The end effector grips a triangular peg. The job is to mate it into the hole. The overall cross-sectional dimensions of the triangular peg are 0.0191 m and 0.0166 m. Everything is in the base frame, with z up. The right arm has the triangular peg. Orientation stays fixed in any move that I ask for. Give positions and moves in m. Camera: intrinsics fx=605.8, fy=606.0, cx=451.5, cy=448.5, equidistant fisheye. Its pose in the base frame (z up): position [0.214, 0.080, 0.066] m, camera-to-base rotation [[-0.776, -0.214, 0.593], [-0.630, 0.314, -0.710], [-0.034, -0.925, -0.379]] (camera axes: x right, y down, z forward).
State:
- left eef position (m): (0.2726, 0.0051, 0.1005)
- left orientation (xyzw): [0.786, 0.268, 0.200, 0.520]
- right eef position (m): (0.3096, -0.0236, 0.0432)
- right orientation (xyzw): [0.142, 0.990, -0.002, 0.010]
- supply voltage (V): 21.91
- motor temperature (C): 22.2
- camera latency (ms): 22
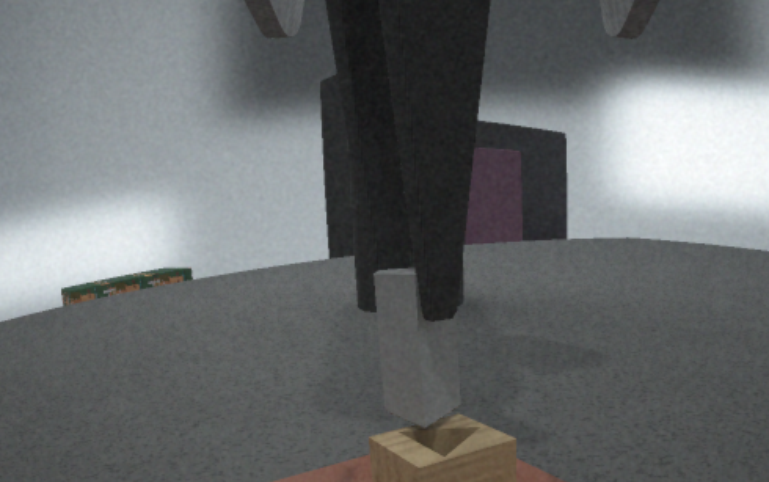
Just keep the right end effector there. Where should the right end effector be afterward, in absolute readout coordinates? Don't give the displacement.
(0.3096, -0.0236, 0.0432)
